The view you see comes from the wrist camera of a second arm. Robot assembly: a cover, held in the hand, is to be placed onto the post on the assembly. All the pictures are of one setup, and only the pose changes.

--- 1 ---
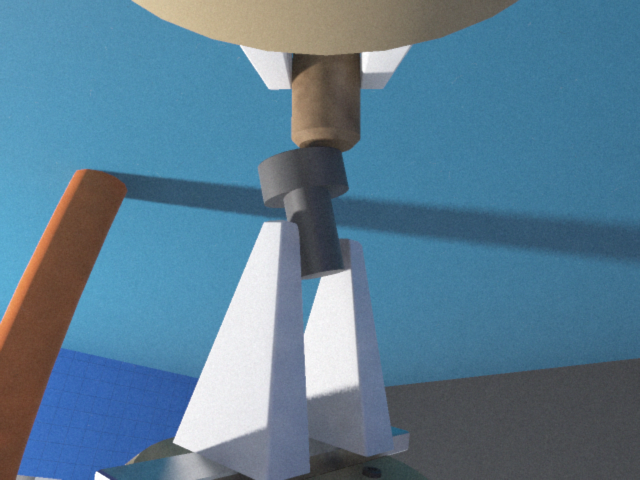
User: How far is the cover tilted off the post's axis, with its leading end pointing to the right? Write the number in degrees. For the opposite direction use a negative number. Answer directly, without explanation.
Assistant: -11

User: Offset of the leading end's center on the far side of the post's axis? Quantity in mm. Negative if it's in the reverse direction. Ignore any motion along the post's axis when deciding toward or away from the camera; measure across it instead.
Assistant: 6

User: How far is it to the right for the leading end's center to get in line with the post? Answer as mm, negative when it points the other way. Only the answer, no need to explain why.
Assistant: 7
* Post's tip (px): (326, 146)
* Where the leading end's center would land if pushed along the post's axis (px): (299, 152)

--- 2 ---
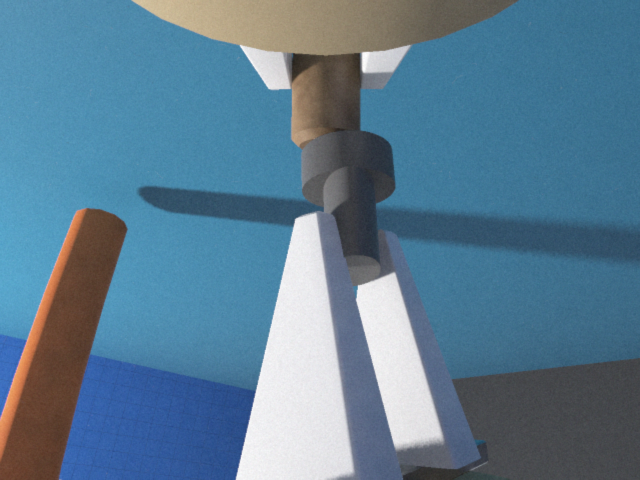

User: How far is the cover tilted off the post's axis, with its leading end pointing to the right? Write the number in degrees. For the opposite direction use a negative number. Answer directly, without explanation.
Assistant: -2

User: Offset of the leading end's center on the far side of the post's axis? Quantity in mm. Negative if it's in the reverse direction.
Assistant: -2

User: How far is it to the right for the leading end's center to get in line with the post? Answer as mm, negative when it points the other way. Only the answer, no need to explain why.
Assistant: -5
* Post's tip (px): (326, 146)
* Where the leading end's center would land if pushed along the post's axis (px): (346, 143)

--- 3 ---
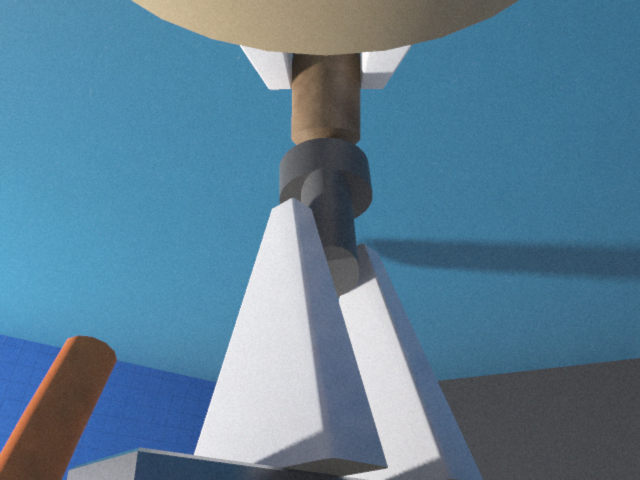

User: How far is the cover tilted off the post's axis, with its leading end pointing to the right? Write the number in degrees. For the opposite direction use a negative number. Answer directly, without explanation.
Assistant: -3

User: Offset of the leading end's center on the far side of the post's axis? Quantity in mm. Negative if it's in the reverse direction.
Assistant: 0

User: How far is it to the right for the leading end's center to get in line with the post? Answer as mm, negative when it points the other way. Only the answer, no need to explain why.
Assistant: 1
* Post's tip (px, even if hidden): (326, 146)
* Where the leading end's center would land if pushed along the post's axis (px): (324, 146)

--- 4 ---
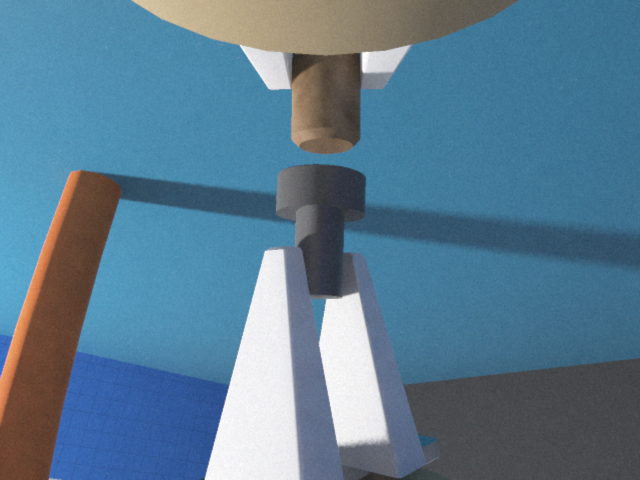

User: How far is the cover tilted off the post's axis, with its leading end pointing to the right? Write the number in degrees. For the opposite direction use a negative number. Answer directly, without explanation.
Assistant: 2

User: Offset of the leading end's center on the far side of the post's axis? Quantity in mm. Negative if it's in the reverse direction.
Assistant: 2

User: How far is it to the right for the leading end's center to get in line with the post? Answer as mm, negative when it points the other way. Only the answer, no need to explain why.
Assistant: 1
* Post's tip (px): (326, 146)
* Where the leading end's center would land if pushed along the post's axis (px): (321, 148)

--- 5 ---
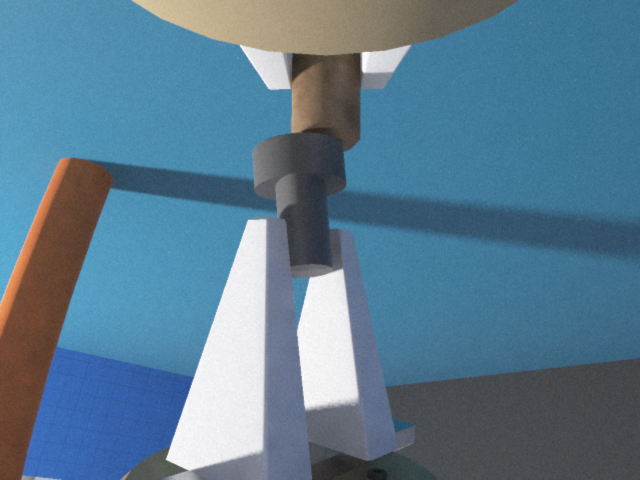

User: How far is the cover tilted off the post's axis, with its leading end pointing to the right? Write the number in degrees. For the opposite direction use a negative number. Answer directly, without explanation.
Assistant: -5

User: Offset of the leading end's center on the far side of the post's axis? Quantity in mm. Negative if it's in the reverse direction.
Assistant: -2

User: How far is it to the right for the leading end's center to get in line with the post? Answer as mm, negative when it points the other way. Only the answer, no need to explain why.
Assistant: 7
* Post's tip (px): (326, 146)
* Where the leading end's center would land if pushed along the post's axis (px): (297, 143)

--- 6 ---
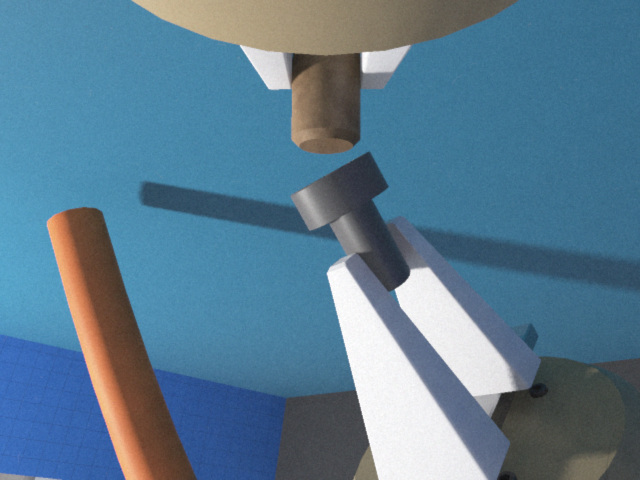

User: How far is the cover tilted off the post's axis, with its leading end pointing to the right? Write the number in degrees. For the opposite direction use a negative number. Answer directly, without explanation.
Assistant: -29

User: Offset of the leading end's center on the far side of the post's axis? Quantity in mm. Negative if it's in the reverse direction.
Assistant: -2

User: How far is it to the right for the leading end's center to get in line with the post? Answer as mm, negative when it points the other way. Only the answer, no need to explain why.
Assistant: -1
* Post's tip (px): (326, 146)
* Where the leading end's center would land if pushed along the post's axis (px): (329, 143)

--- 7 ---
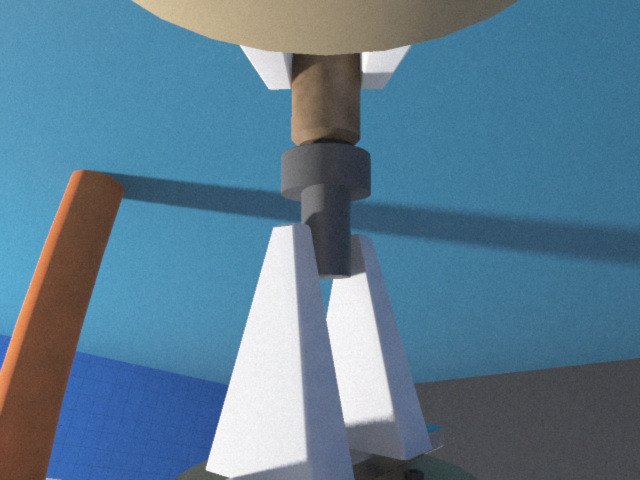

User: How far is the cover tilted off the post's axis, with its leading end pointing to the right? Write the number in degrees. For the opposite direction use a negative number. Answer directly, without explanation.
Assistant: 0

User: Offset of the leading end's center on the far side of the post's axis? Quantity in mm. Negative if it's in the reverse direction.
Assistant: 0

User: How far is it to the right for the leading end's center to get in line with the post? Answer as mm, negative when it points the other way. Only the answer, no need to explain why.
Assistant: 0
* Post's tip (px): (326, 146)
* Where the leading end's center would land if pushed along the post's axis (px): (326, 146)

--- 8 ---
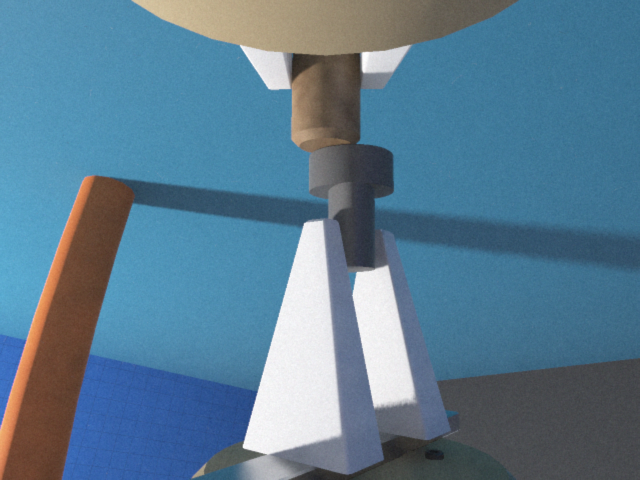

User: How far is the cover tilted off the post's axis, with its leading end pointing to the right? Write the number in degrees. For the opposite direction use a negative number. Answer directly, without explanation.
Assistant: 0

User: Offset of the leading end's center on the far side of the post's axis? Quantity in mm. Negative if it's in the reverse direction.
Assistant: 9

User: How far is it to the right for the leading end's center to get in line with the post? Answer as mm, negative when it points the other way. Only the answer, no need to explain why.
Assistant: -7
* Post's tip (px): (326, 146)
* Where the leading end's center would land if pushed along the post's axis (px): (351, 155)
